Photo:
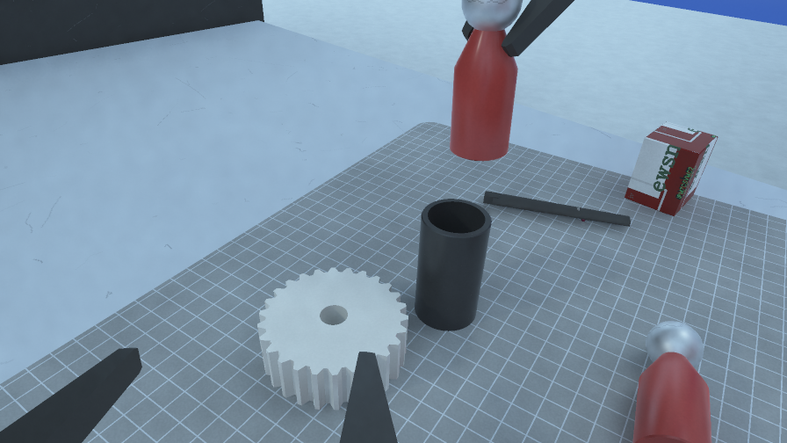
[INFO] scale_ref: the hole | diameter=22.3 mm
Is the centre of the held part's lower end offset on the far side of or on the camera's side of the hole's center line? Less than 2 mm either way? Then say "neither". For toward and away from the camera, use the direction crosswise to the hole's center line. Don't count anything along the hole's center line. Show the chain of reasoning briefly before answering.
Lower end at (478, 149), hole at (456, 216)
Gap along the axis ≈ 23.9 mm
Pushed straight in, it lands at (471, 203)
Its miss has a component of 14.8 px away from the camera
Scale that way ≈ 1.35 px/mm
Offset = 14.8 / 1.35 = 11.0 mm
=> Far side
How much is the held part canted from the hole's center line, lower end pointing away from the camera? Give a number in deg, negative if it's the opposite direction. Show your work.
If it were straight, the held part would be seen about 65° from end-on
It's seen about 67° from end-on
Its rear end leans 67 - 65 = 2° away from the camera, so its lower end points towards the camera
=> -2
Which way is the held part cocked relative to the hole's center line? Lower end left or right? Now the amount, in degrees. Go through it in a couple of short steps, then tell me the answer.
Lower end at (478, 149)
50 mm back along its center line: (491, 6)
If it were straight, that would be at (498, 8)
The difference has a component of 6.9 px left
At about 3.14 px/mm, that's 6.9 / 3.14 = 2.2 mm
Its rear end leans asin(2.2 / 50) = 3° that way, so its lower end points right
=> Right, 3°
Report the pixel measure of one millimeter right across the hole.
2.6
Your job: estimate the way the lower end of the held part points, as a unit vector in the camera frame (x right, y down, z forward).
[0.01, 0.85, 0.52]
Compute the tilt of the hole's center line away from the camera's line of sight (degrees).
57°
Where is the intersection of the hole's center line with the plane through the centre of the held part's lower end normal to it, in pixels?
(463, 161)
